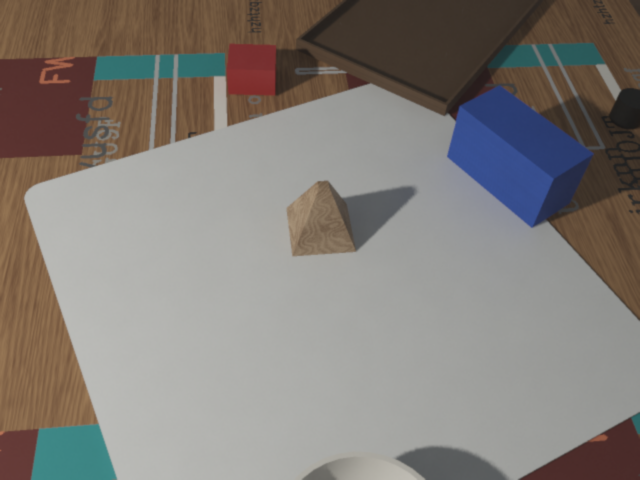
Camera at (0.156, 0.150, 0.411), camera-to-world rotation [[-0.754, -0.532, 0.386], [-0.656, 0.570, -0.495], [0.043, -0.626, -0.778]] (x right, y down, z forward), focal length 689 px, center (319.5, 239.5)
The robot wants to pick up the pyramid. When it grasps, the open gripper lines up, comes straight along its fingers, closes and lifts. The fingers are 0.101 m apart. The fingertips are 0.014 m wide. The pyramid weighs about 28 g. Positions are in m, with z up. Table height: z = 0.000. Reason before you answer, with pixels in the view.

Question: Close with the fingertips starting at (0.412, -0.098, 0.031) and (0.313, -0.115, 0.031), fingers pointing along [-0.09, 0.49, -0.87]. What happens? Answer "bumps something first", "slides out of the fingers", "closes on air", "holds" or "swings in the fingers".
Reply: Open fingertips: (256, 186) and (375, 244)
Their height above the table: 0.031 m
Way in: clear.
The fingers overlap it by 0.026 m from their tips.
They meet a corner or a slope.
That's too steep for friction to hold.
Answer: slides out of the fingers
